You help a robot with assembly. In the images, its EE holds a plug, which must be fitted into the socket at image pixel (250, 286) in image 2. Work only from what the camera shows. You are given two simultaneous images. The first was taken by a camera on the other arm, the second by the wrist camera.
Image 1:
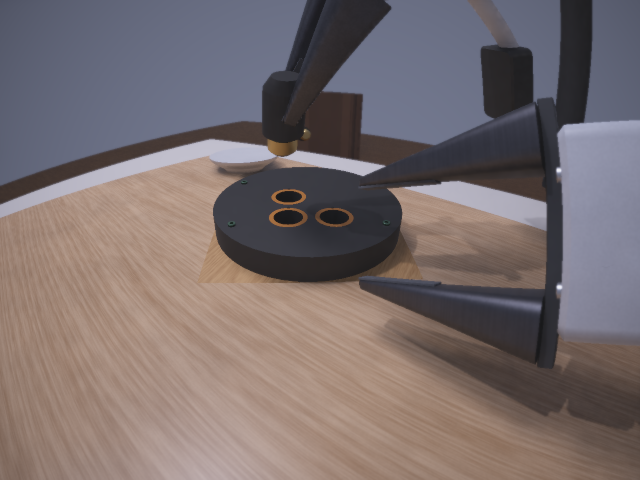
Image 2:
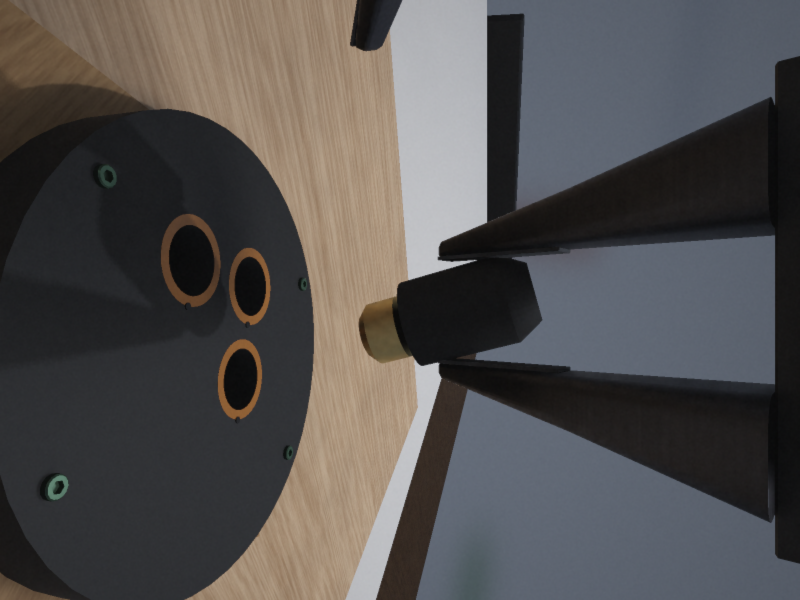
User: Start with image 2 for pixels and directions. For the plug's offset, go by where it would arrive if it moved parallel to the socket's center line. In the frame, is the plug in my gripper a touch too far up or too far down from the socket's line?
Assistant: down

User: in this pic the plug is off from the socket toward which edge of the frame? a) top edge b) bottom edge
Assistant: b

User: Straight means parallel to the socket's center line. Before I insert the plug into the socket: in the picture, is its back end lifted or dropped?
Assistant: Lifted

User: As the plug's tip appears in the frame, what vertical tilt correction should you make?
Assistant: Tip tilted up

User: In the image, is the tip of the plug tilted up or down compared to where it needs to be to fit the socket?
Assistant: down
